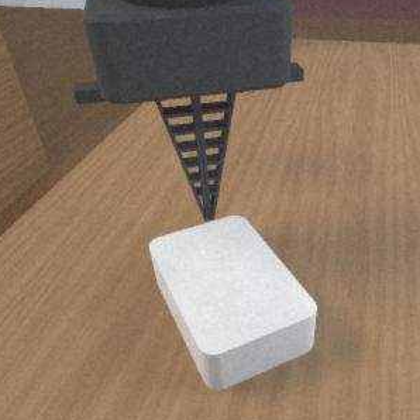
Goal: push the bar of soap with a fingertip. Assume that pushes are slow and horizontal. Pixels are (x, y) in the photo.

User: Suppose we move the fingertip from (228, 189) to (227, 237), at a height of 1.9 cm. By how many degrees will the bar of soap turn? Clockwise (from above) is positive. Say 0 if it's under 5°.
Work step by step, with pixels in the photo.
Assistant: In the photo, it goes mostly down.
The center of mass is at (227, 291). Projected to the push's height, it's at (226, 281).
The push's line passes through the center of mass.
Pushing down, through the center of mass, slides it with almost no turn.
Answer: 0
